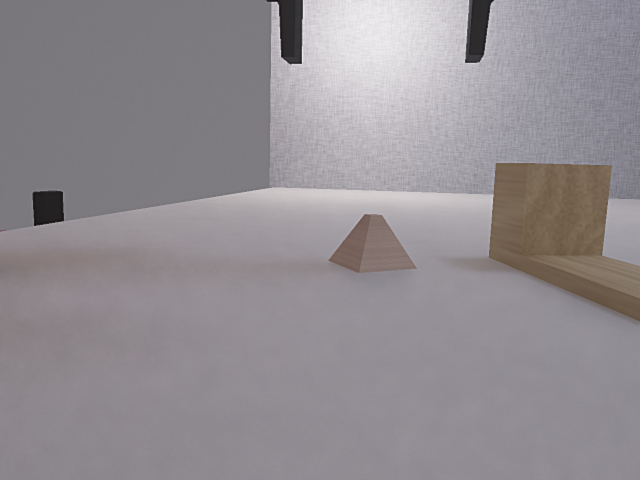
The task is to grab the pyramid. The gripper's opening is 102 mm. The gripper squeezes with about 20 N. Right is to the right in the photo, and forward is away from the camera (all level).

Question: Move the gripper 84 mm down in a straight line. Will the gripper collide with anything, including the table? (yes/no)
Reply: no
